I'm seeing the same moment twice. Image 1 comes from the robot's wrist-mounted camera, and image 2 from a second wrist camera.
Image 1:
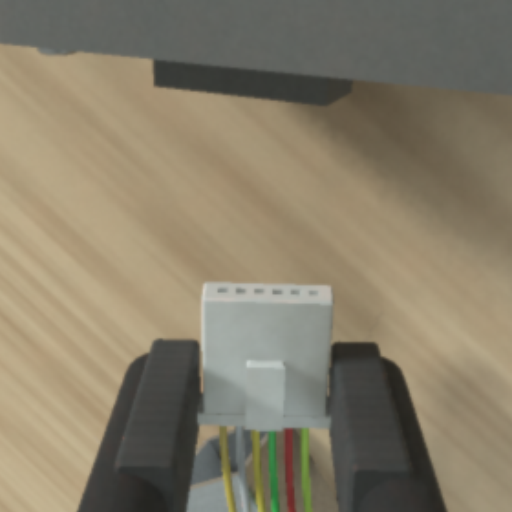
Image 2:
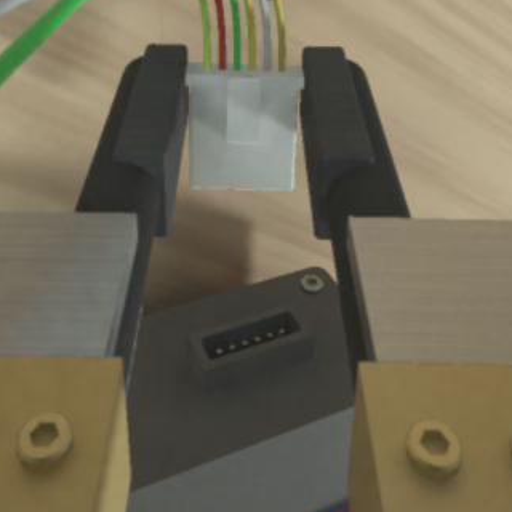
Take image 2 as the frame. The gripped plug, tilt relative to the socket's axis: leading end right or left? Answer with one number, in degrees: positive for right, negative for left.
0

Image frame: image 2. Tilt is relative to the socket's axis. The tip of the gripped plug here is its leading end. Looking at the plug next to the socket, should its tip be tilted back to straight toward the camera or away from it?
Its tip should be tilted back away from the camera.

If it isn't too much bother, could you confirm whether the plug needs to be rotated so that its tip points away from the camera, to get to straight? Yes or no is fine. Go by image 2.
Yes

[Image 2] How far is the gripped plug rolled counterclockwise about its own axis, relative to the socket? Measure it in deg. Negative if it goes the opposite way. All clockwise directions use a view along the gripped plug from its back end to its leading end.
-24

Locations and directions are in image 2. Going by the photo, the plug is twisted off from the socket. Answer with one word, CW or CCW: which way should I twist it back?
CCW

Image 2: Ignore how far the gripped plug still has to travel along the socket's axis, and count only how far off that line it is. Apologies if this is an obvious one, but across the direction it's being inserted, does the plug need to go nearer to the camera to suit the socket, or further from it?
nearer

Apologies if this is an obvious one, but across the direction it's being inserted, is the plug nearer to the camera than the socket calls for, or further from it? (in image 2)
further

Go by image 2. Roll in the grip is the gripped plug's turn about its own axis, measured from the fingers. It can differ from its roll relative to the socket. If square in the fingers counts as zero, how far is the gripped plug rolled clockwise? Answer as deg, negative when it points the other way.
0
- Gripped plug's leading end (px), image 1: [268, 291]
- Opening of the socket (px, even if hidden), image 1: [252, 89]
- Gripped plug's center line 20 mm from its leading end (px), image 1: [264, 408]
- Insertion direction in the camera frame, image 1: [0.02, -0.90, -0.43]
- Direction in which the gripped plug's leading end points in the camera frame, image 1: [0.02, -0.88, -0.48]
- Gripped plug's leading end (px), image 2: [241, 182]
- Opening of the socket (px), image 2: [251, 334]
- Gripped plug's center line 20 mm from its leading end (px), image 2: [244, 77]
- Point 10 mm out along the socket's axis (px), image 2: [252, 290]
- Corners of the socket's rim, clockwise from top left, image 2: [199, 338], [289, 310], [302, 330], [209, 360]
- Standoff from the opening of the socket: 28.6 mm
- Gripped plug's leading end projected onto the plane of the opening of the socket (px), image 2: [238, 311]
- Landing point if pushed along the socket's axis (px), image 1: [273, 80]

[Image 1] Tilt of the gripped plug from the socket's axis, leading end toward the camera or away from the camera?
Toward

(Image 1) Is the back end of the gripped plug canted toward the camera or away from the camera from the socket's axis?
Away
